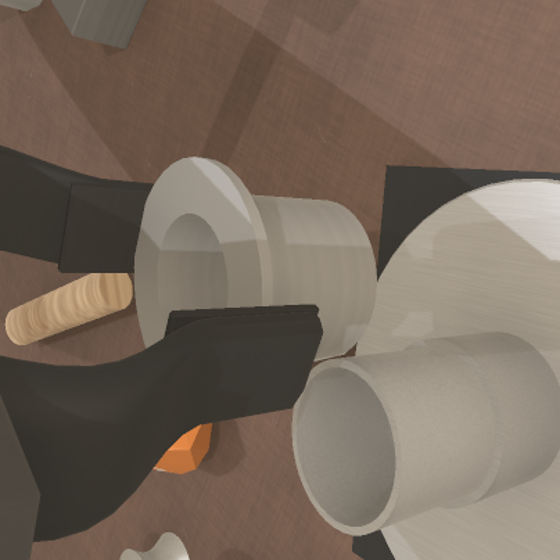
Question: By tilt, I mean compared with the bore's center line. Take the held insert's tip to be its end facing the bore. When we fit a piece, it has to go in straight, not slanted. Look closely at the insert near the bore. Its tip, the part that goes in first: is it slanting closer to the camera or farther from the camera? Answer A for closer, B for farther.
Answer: B

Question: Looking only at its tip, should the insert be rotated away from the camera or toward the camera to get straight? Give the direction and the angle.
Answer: Toward the camera, 2.1°

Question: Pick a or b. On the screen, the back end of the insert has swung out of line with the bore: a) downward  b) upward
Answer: a

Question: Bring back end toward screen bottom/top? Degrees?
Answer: Toward screen top, 1.6°

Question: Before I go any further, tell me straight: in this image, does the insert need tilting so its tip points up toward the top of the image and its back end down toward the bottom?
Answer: No

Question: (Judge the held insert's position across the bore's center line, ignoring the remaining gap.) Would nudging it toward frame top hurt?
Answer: Yes
